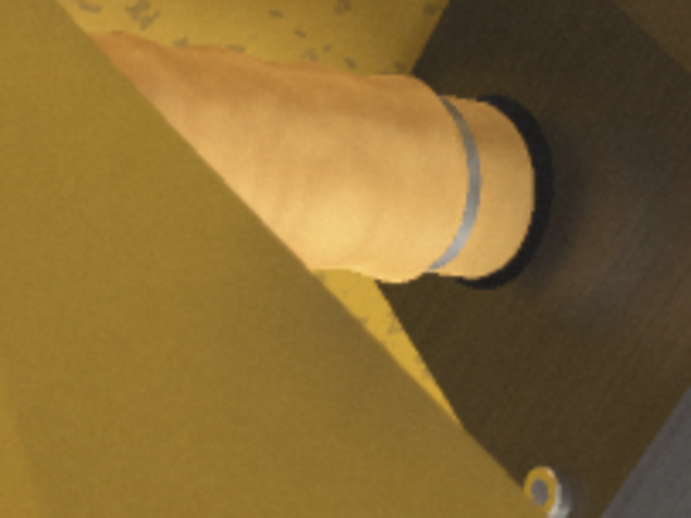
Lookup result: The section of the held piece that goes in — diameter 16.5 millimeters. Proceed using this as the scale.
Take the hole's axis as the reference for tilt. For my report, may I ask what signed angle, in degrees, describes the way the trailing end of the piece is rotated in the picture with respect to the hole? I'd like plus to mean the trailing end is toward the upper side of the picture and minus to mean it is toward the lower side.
-4°
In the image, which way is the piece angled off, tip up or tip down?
Tip up
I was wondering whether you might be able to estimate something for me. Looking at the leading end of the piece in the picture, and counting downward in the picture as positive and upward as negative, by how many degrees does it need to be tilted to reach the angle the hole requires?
+4°
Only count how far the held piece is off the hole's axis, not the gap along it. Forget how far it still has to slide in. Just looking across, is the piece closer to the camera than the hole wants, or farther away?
closer
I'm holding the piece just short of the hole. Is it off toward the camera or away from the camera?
It's off toward the camera.
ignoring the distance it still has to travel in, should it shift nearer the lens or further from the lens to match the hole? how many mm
further from the lens, 2.1 mm
